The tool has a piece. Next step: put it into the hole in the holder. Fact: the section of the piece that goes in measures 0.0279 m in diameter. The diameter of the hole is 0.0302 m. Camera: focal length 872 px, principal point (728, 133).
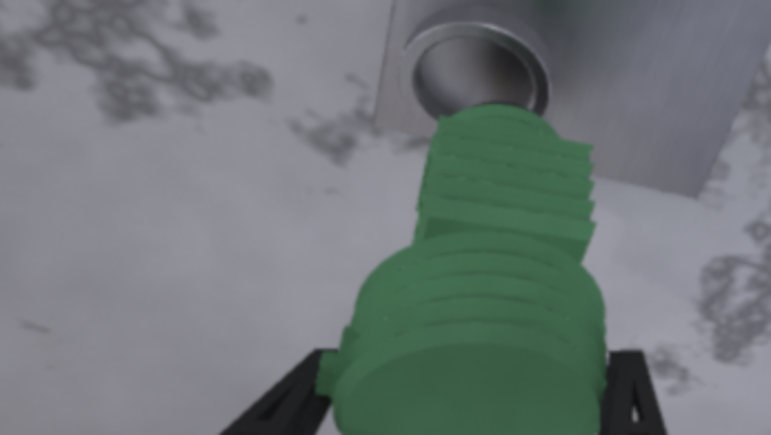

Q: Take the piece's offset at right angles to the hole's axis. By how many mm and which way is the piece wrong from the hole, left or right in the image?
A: 9.3 mm right
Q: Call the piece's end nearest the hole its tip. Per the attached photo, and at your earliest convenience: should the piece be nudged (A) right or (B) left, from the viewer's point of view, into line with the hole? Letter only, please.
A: B
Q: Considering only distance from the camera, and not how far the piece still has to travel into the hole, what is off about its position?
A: It is too far from the camera
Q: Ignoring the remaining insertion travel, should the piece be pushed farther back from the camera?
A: No.
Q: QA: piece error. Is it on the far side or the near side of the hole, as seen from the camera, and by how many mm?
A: Far side, 7.6 mm
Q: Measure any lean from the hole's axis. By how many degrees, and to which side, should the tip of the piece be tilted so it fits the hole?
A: 3.8° to the right
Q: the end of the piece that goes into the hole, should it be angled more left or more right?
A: right
